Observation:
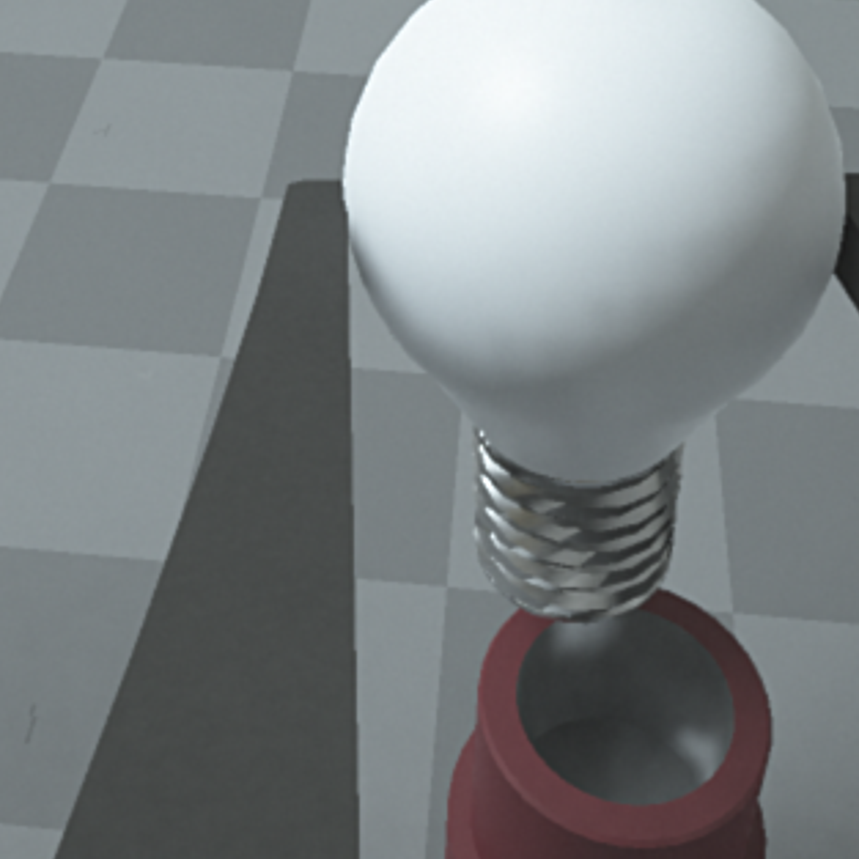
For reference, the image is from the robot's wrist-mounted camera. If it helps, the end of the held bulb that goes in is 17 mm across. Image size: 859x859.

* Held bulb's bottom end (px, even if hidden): [572, 545]
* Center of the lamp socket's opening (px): [624, 700]
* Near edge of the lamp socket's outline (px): [612, 802]
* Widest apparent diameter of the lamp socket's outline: 224 px
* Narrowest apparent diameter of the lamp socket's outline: 191 px
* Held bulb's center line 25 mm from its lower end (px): [583, 322]
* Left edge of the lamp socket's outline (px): [517, 677]
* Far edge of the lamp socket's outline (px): [635, 608]
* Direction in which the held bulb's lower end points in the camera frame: [0.03, 0.85, 0.53]
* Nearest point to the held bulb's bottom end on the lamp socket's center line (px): [633, 645]
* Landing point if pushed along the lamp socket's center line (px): [566, 600]
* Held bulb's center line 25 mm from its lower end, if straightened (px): [597, 334]
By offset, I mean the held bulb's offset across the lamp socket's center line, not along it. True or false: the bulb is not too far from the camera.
False
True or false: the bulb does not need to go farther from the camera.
True
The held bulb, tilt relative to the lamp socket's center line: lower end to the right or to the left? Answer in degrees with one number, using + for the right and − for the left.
3
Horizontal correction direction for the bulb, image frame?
right
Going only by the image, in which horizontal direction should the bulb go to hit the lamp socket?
Rightward
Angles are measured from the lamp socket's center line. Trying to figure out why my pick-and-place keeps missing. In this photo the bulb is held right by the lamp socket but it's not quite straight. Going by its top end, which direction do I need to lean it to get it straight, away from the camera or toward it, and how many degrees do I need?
Toward the camera, 2°
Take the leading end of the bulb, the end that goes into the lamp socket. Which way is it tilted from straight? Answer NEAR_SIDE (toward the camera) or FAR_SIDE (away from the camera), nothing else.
NEAR_SIDE
